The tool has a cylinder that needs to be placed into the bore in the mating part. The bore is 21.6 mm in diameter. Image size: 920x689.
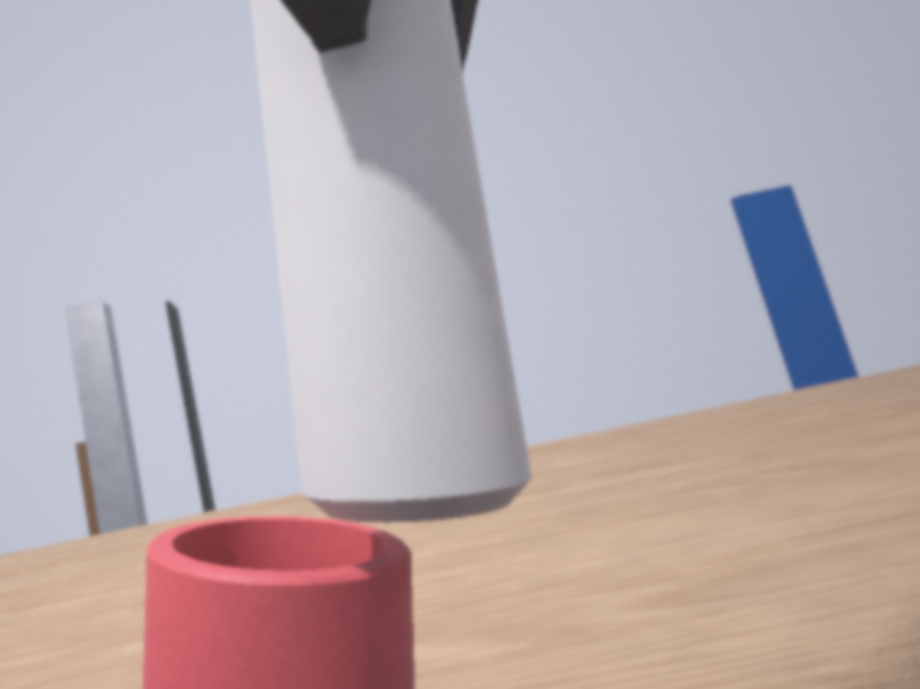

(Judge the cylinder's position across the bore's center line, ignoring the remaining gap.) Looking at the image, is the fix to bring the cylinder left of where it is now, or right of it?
The fix is to bring it left.

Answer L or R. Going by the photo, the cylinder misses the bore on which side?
R

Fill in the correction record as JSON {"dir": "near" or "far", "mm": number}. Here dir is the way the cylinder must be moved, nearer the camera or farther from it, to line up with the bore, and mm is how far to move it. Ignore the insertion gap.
{"dir": "far", "mm": 5.8}

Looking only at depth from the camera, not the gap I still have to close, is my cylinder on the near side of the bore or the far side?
It's on the near side.

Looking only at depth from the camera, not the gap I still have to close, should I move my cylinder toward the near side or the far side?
Toward the far side.

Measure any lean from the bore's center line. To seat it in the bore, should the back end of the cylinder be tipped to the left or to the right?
right

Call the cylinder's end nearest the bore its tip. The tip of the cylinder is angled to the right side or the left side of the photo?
It is angled to the right side.

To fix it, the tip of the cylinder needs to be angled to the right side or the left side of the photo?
It needs to be angled to the left side.

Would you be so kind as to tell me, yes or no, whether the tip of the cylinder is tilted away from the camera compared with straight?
No

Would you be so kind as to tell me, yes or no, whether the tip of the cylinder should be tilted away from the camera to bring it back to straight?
Yes
